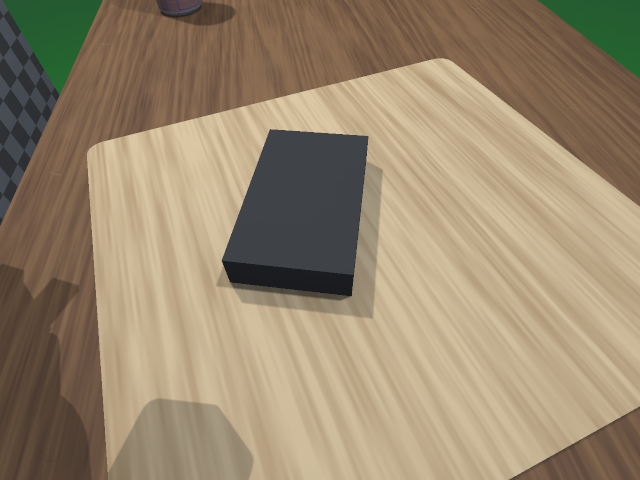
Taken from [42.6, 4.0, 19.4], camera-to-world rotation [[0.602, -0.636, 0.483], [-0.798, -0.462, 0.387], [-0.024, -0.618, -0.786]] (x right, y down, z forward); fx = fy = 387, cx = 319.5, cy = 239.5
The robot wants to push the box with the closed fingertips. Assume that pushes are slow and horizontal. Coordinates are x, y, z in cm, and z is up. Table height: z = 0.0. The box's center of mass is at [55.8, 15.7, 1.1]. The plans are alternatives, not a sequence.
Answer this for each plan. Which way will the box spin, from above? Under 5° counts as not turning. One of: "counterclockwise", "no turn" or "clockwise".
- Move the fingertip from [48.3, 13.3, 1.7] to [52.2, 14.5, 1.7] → no turn
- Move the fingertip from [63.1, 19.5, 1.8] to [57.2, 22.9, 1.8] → counterclockwise
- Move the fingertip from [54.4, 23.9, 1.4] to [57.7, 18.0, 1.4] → clockwise
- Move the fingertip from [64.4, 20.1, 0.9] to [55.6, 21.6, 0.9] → counterclockwise
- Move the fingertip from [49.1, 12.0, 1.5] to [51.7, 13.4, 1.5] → no turn
